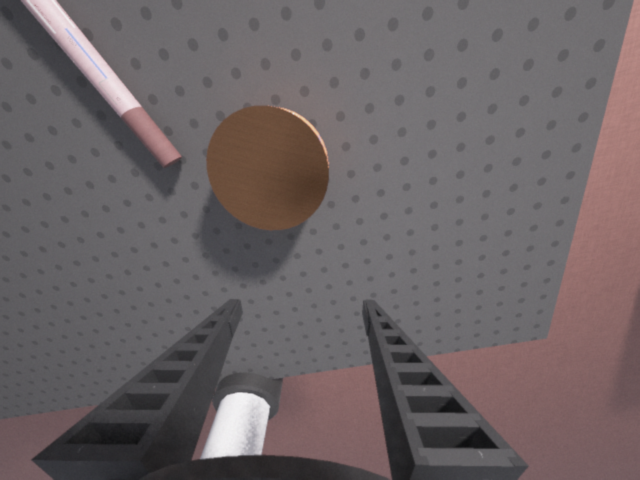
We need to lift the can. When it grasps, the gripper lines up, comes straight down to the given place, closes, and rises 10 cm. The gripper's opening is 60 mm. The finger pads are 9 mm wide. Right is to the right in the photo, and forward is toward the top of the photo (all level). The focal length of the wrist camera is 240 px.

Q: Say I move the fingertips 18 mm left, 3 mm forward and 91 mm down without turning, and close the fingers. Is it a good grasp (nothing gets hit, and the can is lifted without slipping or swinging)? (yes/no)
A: no

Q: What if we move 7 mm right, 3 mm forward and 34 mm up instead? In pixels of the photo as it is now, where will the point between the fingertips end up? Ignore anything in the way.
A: (312, 365)

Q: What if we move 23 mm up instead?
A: (297, 345)

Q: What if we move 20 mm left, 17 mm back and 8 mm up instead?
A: (262, 343)

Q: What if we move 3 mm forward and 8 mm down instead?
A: (303, 291)

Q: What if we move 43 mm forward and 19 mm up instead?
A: (293, 251)

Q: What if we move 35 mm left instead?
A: (232, 305)

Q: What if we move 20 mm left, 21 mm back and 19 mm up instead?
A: (257, 369)
